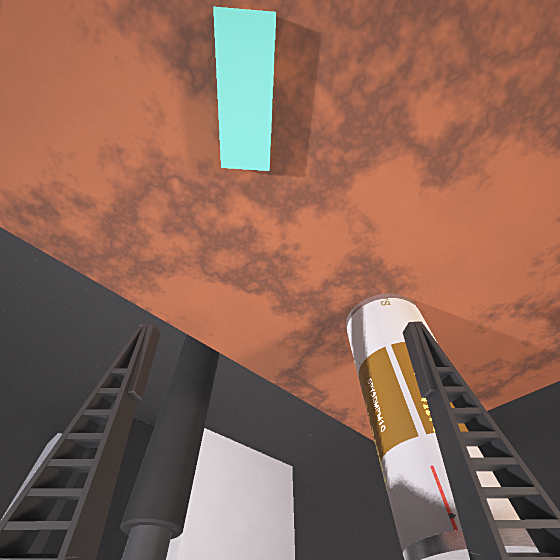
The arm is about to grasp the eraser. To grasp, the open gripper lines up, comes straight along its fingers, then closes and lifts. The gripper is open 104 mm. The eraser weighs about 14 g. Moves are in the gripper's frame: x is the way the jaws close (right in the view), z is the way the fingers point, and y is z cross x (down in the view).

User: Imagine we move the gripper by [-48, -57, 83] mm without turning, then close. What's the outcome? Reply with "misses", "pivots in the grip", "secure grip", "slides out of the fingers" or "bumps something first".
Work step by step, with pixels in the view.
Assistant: Open fingertips: [57, 103] and [288, 102]
Their height above the table: 7 mm
Way in: clear.
The fingers overlap it by 7 mm from their tips.
Width at the pads: 22 mm
Once gripped, the pads press on it head-on.
Weight: about 14 g
Center of mass: [246, 98]
The pads can hold that.
Answer: secure grip

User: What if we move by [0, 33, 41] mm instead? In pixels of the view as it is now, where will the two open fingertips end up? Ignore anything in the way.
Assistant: [193, 296] and [368, 295]

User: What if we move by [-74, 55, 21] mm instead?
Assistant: [74, 343] and [245, 343]

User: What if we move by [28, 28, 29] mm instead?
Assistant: [237, 307] and [425, 306]

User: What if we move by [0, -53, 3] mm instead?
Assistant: [101, 226] and [460, 224]

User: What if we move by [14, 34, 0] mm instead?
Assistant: [205, 362] and [410, 361]

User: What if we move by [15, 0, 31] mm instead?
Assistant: [205, 272] and [419, 270]

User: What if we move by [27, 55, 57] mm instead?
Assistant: [244, 295] and [396, 295]

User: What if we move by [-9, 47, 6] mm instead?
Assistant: [172, 362] and [359, 362]
